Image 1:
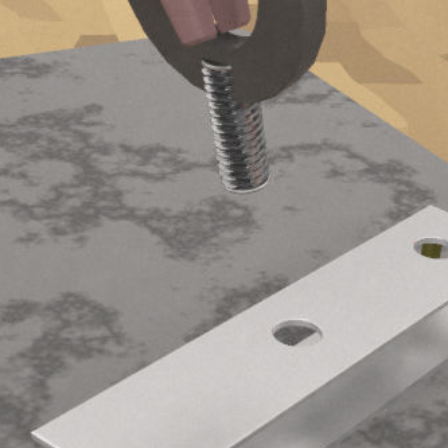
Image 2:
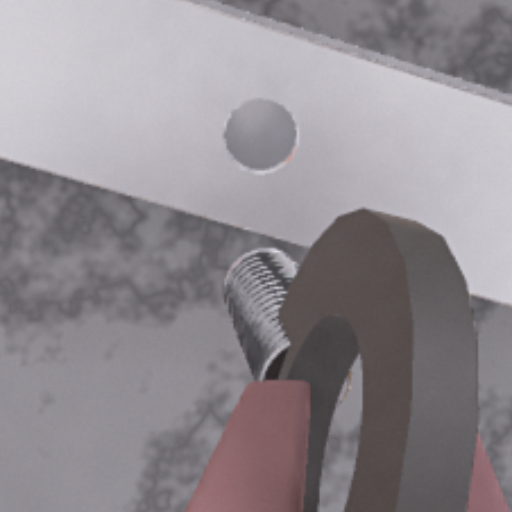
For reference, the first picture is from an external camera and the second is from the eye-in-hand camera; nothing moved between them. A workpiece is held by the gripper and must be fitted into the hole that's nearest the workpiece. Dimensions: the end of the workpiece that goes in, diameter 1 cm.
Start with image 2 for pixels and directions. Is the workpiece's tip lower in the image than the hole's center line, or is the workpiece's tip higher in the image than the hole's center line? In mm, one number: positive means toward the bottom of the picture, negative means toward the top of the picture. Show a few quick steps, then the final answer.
Tip at (262, 284), hole at (261, 135)
Gap along the axis ≈ 30.5 mm
Pushed straight in, it lands at (255, 225)
Its miss has a component of 89.2 px toward the bottom of the picture
Scale that way ≈ 6.85 px/mm
Offset = 89.2 / 6.85 = 13.0 mm
So: 13.0
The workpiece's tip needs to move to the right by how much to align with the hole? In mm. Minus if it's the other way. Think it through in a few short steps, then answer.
Tip at (262, 284), hole at (261, 135)
Gap along the axis ≈ 30.5 mm
Pushed straight in, it lands at (255, 225)
Its miss has a component of 5.7 px to the left
Scale that way ≈ 6.94 px/mm
Offset = 5.7 / 6.94 = 0.8 mm
So: 0.8
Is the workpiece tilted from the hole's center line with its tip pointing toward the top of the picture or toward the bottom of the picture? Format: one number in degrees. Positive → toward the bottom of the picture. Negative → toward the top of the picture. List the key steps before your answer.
Tip at (262, 284)
30 mm back along its center line: (315, 401)
If it were straight, that would be at (271, 371)
The difference has a component of 33.9 px toward the bottom of the picture
At about 9.92 px/mm, that's 33.9 / 9.92 = 3.4 mm
Its rear end leans asin(3.4 / 30) = 7° that way, so its tip points toward the top of the picture
So: -7
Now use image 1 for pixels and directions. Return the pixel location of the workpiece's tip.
(246, 181)
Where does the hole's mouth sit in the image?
(297, 332)
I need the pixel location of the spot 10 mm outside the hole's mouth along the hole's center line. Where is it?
(300, 290)
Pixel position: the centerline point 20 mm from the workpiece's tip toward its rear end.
(231, 85)
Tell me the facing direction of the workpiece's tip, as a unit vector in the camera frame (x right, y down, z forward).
[0.07, 0.69, 0.72]
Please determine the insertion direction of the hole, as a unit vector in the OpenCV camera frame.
[-0.08, 0.76, 0.65]
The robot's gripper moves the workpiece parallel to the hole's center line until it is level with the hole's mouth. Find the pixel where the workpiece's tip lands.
(242, 315)
